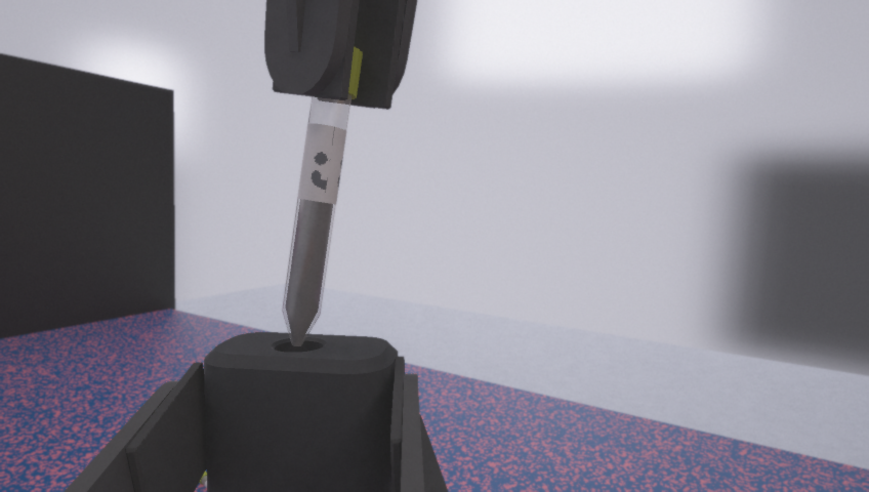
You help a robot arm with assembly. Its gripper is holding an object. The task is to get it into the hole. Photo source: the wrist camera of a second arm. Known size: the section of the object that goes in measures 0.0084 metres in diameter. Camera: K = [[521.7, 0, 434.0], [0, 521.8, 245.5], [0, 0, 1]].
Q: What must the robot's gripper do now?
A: Swing the object's tail end 8° to the left, pivoting on its tip. Move the object 1.8 mm further from the camera. Then slide it straight in.

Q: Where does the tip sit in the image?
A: (296, 345)

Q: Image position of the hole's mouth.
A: (299, 344)

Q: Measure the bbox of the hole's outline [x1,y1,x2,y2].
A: [274, 338, 323, 351]

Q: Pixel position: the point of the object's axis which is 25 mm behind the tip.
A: (312, 234)

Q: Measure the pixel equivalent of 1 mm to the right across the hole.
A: 4.6

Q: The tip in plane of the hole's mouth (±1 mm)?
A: yes

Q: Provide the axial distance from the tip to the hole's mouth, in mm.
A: 0.3 mm

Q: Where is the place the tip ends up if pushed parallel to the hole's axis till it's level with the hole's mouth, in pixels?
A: (296, 346)
